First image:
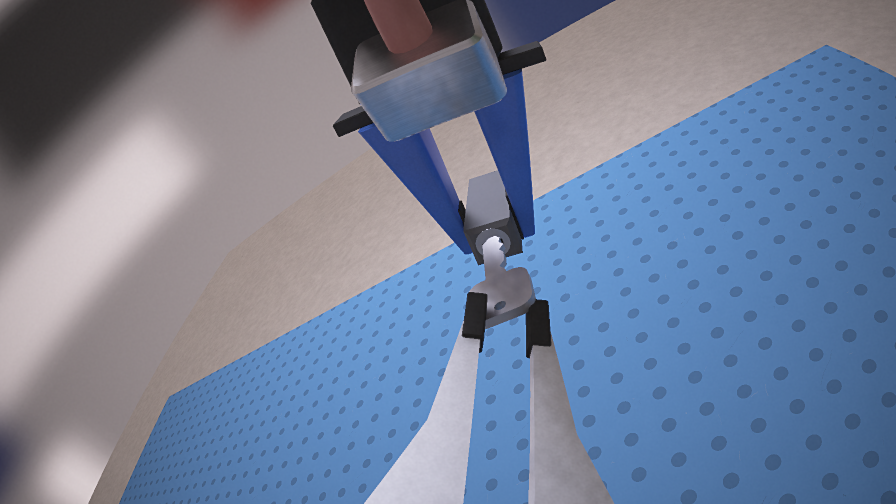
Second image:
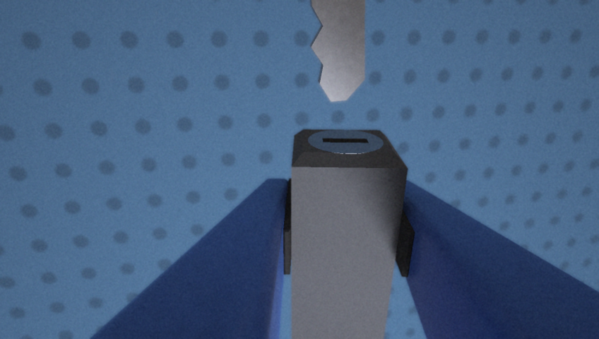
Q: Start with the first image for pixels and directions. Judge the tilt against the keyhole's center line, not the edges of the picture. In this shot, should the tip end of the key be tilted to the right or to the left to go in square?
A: It should be tilted to the right.
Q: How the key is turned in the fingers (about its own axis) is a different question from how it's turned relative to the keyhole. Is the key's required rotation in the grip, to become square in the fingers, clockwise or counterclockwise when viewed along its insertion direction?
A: Clockwise
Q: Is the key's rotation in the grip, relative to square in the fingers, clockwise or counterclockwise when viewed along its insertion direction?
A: Counterclockwise
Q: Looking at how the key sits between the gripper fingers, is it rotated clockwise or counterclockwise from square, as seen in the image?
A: Counterclockwise
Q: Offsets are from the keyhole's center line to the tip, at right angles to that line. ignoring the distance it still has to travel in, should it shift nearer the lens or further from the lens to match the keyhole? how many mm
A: further from the lens, 7.7 mm
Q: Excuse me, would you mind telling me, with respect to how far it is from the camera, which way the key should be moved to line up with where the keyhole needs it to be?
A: Farther from the camera
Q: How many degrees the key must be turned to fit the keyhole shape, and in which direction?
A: 6° clockwise
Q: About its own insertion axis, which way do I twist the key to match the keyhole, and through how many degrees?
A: Clockwise, through 6 degrees.
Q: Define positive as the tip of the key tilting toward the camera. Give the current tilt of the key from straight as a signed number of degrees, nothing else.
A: -3
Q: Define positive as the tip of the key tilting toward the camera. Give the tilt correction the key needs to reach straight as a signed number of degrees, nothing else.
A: 3
